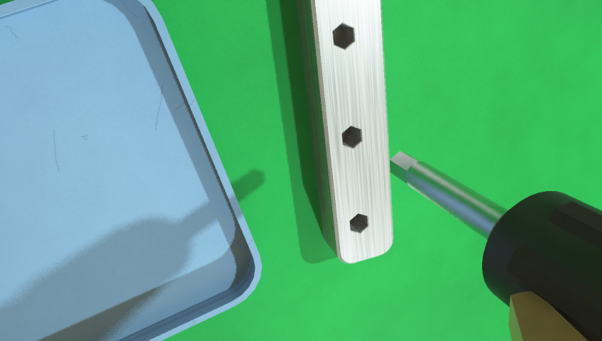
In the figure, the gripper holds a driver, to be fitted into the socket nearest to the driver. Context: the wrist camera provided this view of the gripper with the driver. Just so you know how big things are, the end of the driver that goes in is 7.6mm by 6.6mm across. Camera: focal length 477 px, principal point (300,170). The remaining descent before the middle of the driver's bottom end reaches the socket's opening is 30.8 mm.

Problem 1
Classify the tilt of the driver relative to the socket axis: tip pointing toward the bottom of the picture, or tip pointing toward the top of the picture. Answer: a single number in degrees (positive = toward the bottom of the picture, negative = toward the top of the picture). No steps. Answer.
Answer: 0
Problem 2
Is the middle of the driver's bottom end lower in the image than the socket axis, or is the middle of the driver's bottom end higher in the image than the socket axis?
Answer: Higher
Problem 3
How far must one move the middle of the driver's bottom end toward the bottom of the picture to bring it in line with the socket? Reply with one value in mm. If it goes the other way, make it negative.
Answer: 1
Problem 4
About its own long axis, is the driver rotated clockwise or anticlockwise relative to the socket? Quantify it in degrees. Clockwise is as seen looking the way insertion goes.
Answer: Clockwise, 1°
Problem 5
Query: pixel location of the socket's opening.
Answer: (352,137)
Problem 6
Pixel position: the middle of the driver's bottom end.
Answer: (399,163)
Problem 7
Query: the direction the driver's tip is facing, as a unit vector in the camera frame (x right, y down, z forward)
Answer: [-0.31, -0.33, 0.89]
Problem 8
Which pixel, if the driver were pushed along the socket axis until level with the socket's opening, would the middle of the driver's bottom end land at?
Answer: (354,134)
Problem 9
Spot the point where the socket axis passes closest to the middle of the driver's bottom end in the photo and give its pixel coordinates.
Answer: (396,166)
